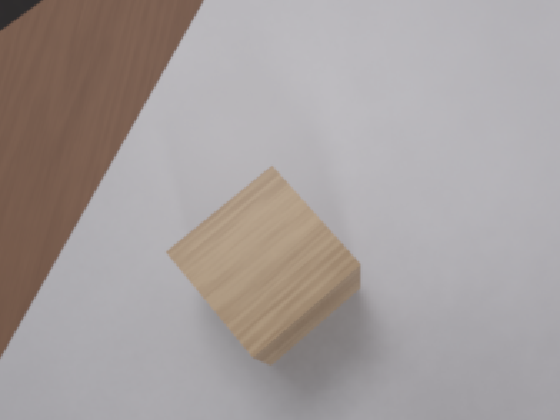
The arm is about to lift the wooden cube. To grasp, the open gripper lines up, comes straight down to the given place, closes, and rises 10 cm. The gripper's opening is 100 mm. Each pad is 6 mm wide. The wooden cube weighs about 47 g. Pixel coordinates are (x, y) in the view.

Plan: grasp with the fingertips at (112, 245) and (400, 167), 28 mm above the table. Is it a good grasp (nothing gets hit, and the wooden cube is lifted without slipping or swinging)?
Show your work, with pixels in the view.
Way in: clear.
The fingers overlap it by 15 mm from their tips.
They meet a corner or a slope.
That's too steep for friction to hold.
Answer: No.
